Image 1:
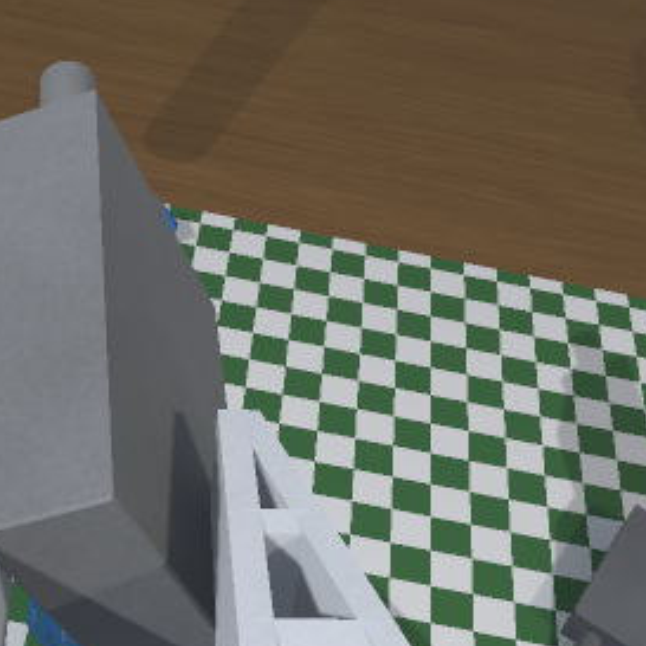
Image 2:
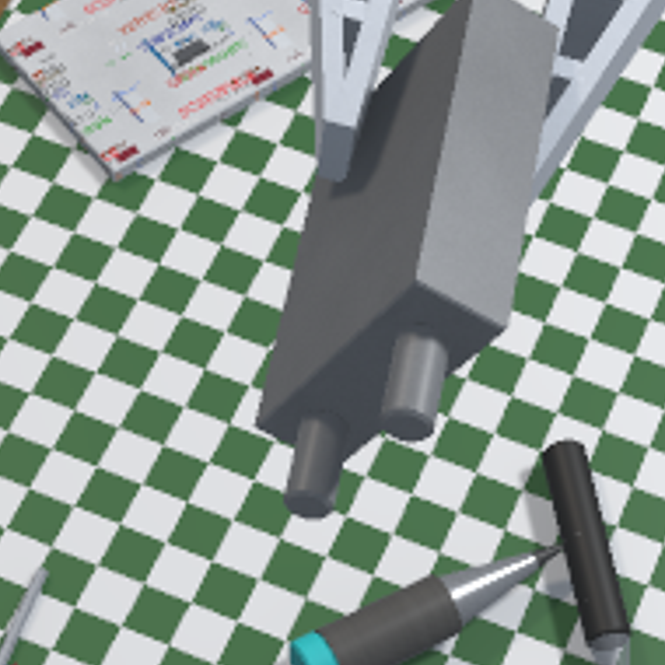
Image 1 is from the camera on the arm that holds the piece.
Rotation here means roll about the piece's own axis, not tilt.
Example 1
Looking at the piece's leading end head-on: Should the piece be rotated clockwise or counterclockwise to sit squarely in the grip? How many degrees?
counterclockwise, 23°

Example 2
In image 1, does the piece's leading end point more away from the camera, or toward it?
away
